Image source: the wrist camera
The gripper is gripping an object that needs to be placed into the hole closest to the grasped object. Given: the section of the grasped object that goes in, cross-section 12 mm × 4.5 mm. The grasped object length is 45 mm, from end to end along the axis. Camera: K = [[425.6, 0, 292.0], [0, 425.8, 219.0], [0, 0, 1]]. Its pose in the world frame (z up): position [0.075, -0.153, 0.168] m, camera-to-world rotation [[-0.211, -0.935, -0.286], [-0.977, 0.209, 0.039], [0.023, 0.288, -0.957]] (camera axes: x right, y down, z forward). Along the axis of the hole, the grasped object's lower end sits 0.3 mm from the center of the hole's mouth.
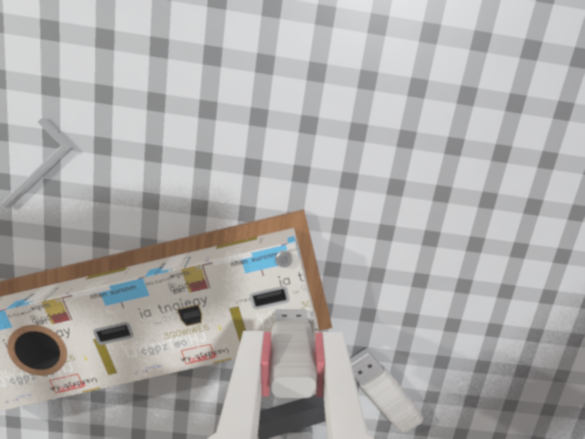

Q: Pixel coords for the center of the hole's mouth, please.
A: (269, 297)
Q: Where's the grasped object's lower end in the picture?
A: (291, 314)
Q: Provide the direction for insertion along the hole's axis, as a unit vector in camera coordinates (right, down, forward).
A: [-0.02, -0.29, 0.96]
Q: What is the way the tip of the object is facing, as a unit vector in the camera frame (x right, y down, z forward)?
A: [-0.02, -0.24, 0.97]
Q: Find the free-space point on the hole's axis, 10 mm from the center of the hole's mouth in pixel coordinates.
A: (268, 310)
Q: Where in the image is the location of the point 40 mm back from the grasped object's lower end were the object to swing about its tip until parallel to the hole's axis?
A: (294, 381)
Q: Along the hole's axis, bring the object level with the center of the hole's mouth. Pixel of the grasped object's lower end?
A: (291, 313)
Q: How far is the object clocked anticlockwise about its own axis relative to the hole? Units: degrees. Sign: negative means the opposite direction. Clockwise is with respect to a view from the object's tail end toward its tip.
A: -14
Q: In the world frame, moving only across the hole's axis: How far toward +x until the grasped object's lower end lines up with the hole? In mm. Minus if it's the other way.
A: 9
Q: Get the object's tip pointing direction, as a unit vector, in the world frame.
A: [-0.05, 0.01, -1.00]
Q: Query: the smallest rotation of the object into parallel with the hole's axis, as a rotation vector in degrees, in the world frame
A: [0, -3, 0]
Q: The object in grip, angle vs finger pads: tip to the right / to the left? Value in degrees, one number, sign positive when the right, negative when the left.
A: -1
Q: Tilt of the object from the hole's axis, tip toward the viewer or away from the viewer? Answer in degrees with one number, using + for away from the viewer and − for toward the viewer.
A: 3
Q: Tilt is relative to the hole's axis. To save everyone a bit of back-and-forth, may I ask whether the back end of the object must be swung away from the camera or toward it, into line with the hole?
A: Away
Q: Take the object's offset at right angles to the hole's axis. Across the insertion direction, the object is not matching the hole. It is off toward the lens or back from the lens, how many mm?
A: Back from the lens, 7 mm.
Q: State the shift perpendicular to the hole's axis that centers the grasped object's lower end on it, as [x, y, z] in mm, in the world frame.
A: [8.6, 6.6, 0.0]
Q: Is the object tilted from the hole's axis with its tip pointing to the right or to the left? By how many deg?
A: 0 deg
